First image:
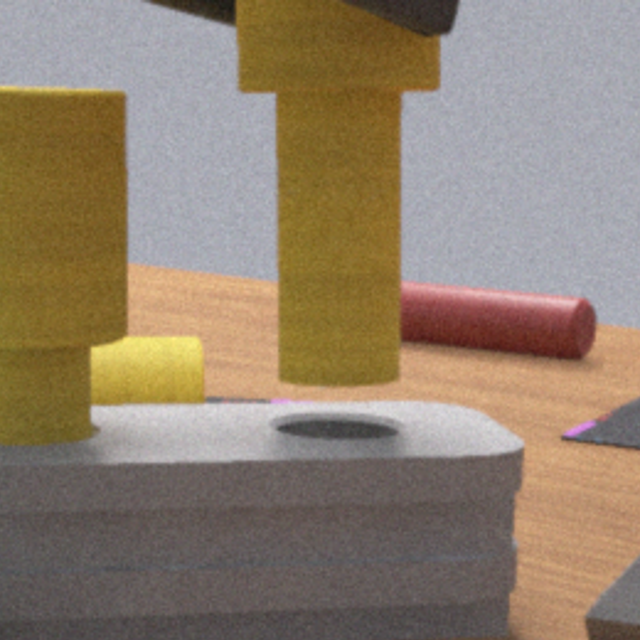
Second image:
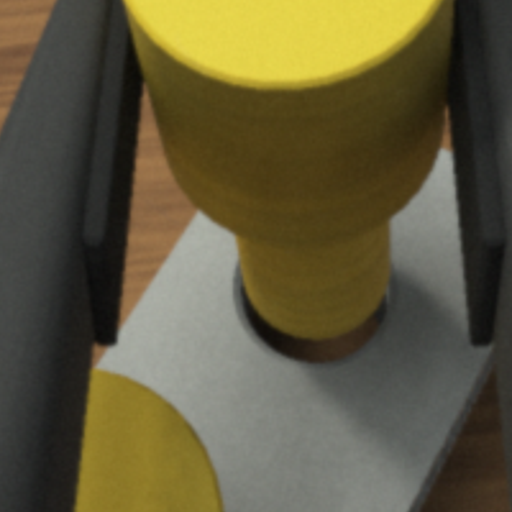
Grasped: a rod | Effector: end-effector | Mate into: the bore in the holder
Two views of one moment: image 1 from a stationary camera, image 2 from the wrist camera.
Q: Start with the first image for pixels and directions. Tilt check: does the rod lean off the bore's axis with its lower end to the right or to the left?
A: right

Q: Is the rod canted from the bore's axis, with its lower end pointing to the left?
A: no

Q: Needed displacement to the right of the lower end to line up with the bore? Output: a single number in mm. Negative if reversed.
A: 0

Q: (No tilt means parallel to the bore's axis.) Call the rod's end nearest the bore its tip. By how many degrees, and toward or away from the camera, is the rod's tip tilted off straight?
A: 2 degrees, toward the camera.

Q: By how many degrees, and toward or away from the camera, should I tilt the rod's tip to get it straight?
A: 2 degrees, away from the camera.
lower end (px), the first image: (339, 378)
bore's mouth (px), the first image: (337, 425)
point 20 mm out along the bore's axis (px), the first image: (341, 300)
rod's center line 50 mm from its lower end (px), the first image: (338, 52)
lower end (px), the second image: (316, 265)
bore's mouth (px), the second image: (315, 286)
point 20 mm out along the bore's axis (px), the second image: (317, 228)
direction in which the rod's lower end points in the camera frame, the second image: [0.04, 0.59, 0.81]
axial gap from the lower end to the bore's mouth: 8 mm
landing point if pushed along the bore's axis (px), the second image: (315, 286)
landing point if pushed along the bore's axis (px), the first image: (337, 425)
